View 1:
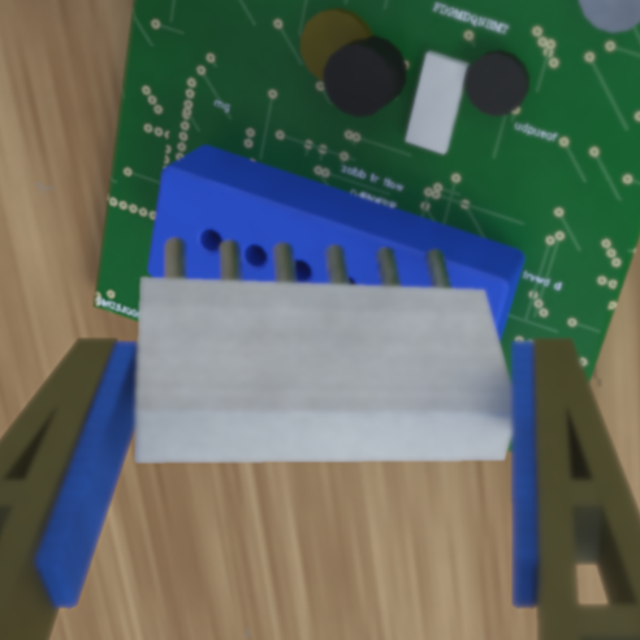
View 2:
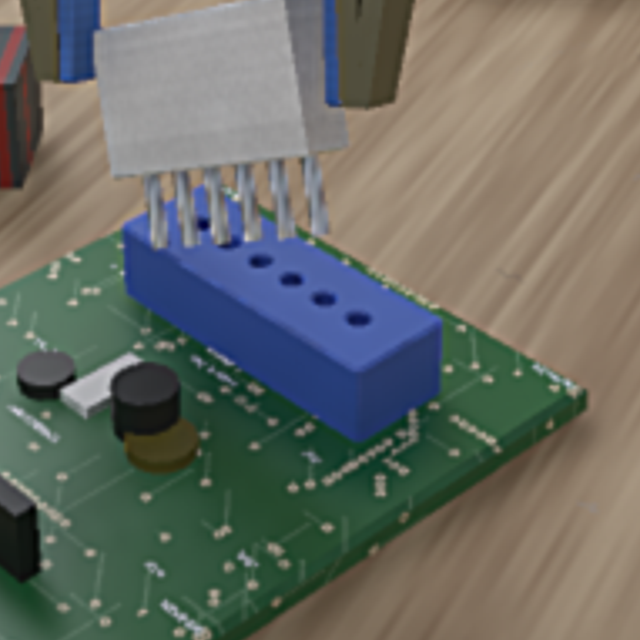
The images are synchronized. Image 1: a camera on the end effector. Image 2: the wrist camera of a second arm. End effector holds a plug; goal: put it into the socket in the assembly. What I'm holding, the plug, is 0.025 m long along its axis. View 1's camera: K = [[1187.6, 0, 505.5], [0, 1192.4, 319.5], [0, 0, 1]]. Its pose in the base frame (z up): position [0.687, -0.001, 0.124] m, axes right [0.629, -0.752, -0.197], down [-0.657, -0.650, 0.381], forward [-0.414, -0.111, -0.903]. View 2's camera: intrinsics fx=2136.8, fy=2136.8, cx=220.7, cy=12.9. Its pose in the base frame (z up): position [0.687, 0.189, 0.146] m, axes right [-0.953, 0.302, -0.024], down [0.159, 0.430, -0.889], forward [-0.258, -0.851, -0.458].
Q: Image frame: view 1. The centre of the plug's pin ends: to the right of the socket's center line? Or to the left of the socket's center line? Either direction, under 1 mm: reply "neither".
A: Right
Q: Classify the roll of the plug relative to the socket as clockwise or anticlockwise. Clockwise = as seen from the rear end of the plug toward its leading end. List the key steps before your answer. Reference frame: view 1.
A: Across its leading end, its midline runs from [168, 244] to [440, 256]
Matched to the socket, that would run from [168, 239] to [439, 262]
So it's rolled about 3° anticlockwise
Final answer: Anticlockwise
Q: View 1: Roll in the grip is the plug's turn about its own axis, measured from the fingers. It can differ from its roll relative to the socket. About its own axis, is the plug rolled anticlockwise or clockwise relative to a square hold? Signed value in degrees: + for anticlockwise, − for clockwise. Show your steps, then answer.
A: Across its leading end, its midline runs from [168, 244] to [440, 256]
Square in the fingers, that would run from [170, 268] to [442, 234]
So it's rolled about 12° clockwise
Final answer: -12
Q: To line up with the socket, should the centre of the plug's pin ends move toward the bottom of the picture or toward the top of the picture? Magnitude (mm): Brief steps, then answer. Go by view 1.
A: Leading end at [309, 251], socket at [321, 279]
Gap along the axis ≈ 6.3 mm
Pushed straight in, it lands at [330, 231]
Its miss has a component of 49.3 px toward the top of the picture
Scale that way ≈ 9.06 px/mm
Offset = 49.3 / 9.06 = 5.4 mm
Final answer: 5.4 mm down
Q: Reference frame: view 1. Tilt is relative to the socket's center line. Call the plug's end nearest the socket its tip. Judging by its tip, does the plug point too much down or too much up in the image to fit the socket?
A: up
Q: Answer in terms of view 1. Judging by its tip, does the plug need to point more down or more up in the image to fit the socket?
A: down
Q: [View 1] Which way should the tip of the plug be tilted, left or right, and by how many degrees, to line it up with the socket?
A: Right, 22 degrees
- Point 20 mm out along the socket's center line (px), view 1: [246, 357]
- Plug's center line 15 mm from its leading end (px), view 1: [322, 356]
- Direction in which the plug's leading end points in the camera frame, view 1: [-0.20, -0.67, 0.72]
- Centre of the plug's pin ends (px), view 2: [238, 241]
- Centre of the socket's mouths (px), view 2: [275, 269]
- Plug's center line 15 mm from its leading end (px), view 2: [216, 102]
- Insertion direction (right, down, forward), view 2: [0.02, 0.89, 0.46]
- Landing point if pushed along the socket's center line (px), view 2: [239, 290]
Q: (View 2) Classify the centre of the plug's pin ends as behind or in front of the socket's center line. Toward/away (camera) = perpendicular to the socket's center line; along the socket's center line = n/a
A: In front
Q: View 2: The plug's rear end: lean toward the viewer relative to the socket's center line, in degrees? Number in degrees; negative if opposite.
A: -29
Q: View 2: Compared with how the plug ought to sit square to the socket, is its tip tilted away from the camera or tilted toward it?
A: Toward it
